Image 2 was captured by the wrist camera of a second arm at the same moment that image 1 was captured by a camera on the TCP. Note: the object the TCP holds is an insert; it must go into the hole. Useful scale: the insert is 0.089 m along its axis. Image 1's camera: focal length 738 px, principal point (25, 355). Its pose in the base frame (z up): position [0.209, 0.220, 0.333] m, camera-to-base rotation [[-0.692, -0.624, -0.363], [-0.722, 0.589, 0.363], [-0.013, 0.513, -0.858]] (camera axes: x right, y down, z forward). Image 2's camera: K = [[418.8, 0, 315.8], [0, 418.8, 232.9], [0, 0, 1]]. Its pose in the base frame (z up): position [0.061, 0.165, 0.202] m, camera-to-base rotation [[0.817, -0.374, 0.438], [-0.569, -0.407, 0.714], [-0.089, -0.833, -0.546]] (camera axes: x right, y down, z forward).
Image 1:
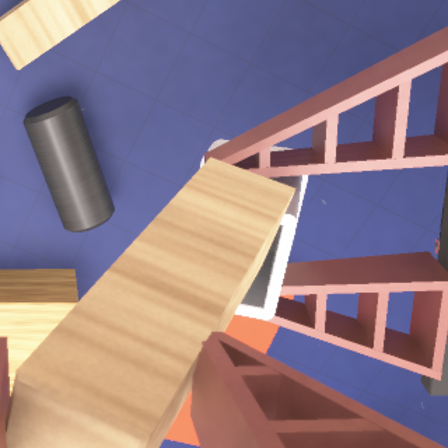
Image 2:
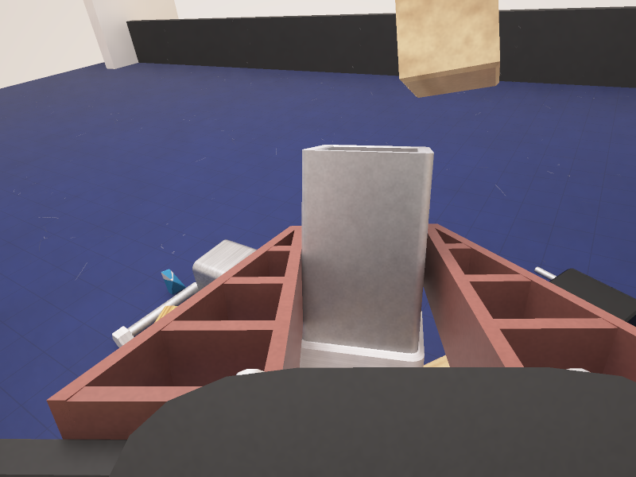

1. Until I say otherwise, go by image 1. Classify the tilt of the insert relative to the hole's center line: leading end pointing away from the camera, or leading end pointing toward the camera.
toward

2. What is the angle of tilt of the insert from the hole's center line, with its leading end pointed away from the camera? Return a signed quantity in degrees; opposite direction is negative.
-7.7

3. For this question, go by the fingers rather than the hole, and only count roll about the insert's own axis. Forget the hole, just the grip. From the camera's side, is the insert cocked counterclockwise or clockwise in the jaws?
clockwise

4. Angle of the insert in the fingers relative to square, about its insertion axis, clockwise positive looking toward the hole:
+13.1°

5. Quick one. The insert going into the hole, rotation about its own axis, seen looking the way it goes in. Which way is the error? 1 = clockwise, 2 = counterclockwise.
1

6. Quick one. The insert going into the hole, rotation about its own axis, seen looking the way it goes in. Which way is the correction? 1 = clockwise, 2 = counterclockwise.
2

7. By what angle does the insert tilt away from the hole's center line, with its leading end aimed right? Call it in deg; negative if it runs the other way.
6.7

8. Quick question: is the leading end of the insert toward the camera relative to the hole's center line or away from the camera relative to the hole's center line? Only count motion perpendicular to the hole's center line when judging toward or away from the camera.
toward
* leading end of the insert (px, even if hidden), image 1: (237, 210)
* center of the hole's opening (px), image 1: (227, 260)
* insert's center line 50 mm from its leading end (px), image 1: (161, 317)
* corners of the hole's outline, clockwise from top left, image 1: (191, 211), (282, 225), (263, 308), (177, 292)
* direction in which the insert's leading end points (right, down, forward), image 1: [0.47, -0.51, 0.72]
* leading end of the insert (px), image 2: (452, 84)
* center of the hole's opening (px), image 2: (371, 148)
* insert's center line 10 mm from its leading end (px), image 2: (450, 36)
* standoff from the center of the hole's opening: 14.1 mm
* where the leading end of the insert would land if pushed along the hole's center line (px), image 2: (446, 150)
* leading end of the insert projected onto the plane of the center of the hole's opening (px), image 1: (244, 194)

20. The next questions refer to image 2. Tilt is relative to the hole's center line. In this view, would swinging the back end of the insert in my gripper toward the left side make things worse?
Yes

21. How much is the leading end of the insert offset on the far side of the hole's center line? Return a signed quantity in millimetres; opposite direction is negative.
-0.8
